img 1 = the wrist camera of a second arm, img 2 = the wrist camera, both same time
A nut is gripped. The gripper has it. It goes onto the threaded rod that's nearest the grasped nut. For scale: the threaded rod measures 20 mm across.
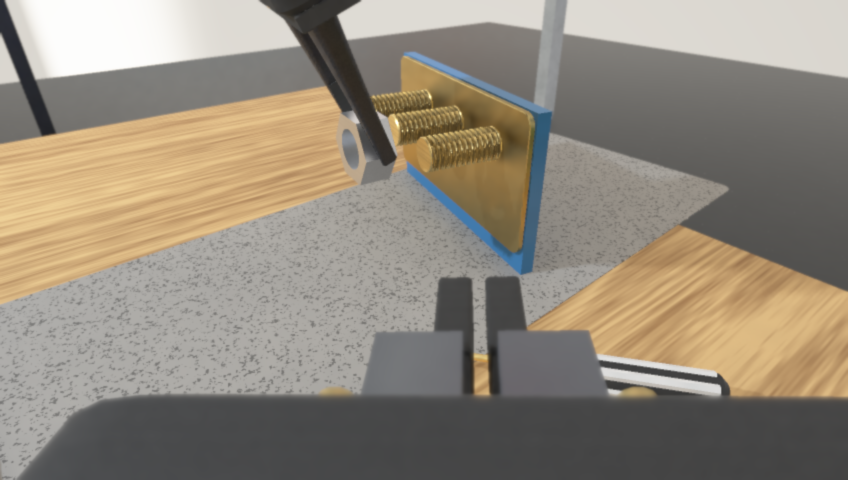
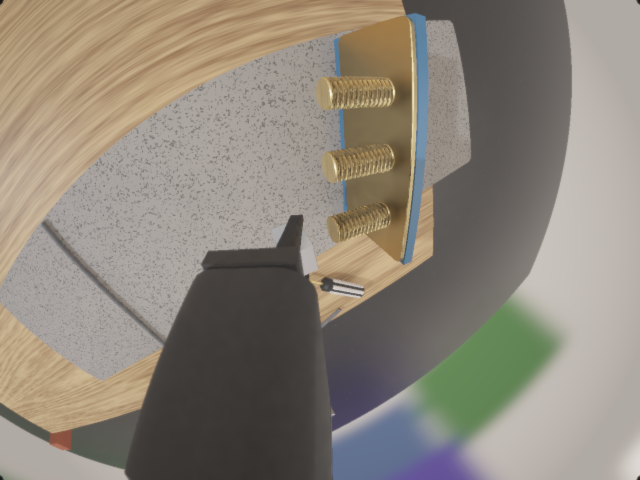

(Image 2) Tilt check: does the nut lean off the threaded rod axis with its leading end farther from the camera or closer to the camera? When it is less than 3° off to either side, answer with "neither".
Closer
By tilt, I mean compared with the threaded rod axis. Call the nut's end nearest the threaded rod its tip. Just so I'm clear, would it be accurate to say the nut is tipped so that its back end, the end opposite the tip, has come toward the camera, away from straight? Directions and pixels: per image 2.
No
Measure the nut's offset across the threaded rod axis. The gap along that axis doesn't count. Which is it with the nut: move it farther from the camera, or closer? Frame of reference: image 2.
Move it farther from the camera, 9 mm.
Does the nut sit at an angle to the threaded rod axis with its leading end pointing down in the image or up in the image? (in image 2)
Up
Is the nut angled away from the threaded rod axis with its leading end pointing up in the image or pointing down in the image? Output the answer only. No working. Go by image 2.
Up
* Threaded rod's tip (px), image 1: (423, 155)
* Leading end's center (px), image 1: (380, 143)
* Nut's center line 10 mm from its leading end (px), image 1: (363, 146)
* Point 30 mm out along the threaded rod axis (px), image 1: (370, 164)
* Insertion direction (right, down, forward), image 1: [0.91, -0.22, 0.36]
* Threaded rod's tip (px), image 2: (332, 230)
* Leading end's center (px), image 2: (305, 243)
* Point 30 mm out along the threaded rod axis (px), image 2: (290, 243)
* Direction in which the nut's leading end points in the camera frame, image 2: [0.90, -0.38, 0.23]
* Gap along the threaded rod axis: 23 mm
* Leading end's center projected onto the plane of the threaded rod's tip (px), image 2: (338, 232)
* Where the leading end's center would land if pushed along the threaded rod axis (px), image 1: (421, 136)
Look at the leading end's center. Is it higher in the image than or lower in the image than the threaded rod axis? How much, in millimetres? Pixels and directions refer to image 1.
10 mm higher
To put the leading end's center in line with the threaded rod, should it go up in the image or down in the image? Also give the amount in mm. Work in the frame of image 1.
10 mm down
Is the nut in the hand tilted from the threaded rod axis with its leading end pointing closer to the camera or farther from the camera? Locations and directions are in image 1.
Farther
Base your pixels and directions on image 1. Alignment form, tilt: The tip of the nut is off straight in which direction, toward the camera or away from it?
The tip is off straight by 6° away from the camera.
